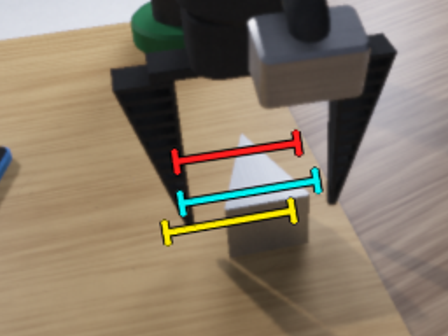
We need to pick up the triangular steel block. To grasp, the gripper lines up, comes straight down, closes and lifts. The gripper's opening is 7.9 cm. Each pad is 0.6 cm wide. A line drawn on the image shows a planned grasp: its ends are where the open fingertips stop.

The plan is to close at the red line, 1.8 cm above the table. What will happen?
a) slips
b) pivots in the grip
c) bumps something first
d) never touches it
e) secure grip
d
